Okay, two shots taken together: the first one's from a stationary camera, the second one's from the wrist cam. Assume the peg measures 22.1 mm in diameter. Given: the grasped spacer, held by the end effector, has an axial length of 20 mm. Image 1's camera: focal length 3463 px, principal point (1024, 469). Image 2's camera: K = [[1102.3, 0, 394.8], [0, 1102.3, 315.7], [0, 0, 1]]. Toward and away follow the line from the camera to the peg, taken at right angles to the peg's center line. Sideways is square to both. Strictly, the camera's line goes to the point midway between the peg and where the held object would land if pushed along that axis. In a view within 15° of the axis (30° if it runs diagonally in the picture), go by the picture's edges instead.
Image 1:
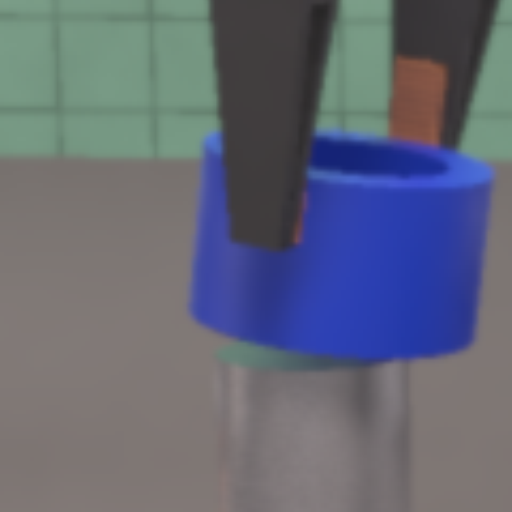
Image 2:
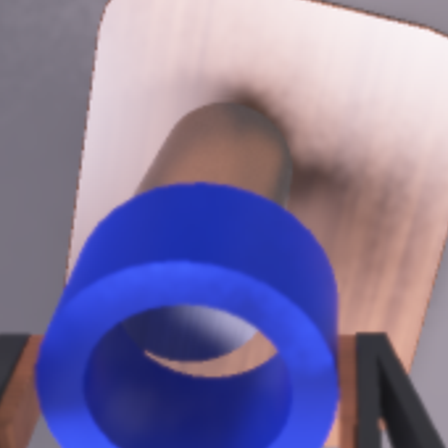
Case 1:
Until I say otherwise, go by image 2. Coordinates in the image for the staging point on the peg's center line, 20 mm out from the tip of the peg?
(159, 353)

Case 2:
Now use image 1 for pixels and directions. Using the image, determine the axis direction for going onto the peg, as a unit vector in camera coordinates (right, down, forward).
[-0.02, 0.98, 0.22]

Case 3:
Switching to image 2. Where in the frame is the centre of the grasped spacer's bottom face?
(207, 301)

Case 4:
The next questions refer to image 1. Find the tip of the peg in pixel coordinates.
(312, 352)

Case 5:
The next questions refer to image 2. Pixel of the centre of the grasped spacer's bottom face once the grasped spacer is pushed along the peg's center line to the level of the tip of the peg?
(209, 292)

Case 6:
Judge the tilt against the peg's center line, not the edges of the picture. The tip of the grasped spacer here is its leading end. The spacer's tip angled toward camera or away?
toward

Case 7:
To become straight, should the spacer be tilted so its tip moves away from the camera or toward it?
It should be tilted so its tip moves away from the camera.

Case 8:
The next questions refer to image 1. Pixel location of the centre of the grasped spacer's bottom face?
(333, 324)

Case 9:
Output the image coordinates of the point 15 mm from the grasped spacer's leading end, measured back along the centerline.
(346, 198)

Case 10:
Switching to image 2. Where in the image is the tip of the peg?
(184, 284)

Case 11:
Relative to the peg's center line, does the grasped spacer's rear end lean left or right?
right

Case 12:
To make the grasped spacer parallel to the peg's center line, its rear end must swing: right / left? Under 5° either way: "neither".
neither

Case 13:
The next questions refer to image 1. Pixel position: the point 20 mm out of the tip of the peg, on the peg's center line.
(308, 180)

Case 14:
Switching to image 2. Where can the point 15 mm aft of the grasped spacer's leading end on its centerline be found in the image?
(193, 368)

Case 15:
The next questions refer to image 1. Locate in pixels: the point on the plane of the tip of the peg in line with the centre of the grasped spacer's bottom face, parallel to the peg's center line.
(333, 348)
